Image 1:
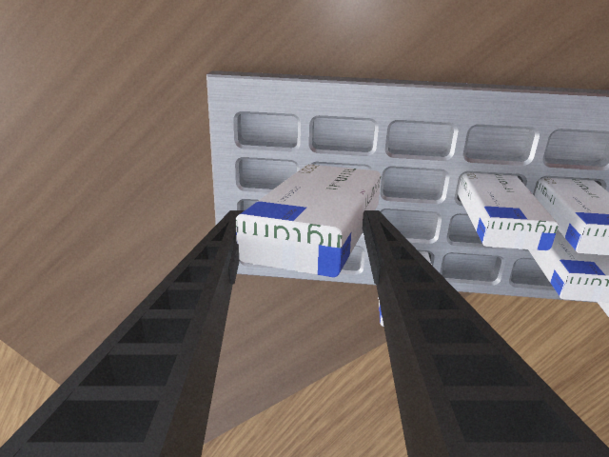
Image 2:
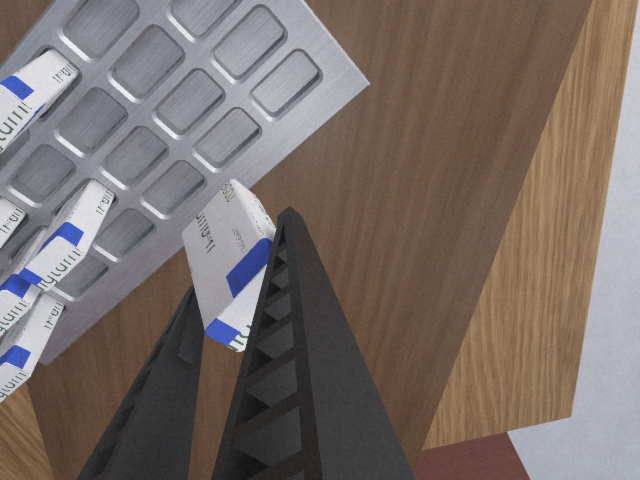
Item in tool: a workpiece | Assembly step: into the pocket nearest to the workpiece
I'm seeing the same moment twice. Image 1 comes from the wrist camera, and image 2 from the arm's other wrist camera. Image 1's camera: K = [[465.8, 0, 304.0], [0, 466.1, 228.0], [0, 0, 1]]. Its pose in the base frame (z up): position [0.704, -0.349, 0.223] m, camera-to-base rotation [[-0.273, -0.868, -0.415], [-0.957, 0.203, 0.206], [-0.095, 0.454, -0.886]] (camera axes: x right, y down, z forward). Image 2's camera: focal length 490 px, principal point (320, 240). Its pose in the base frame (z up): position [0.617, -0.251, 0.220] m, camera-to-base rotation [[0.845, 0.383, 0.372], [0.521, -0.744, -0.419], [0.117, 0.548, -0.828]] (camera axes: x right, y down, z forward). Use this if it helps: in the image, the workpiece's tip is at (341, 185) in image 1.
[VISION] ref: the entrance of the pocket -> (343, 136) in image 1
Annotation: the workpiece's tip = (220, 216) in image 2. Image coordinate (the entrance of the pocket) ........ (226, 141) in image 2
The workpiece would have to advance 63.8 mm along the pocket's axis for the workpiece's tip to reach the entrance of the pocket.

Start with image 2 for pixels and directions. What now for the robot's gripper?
Tilt the workpiece's back end 12° left and 7° farther from the camera, pivoting on its tip. Move the workpiece 1 mm closer to the camera. Then guide it straight in.
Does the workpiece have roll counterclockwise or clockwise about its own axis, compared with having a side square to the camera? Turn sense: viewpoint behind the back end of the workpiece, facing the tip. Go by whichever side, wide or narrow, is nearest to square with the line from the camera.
counterclockwise
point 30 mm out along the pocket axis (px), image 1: (341, 156)
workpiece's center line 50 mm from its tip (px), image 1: (292, 240)
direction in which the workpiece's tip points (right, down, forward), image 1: [0.31, -0.35, 0.88]
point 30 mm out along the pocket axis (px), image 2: (223, 170)
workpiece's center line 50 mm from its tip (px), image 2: (253, 298)
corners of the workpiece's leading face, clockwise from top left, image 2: (232, 176), (259, 199), (209, 254), (179, 234)
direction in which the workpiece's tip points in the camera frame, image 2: [-0.34, -0.45, 0.83]
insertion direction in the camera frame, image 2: [-0.12, -0.55, 0.83]
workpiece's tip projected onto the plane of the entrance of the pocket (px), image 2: (227, 143)
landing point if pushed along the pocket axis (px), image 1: (344, 133)
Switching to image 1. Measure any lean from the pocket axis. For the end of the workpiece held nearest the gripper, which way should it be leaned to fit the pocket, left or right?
right
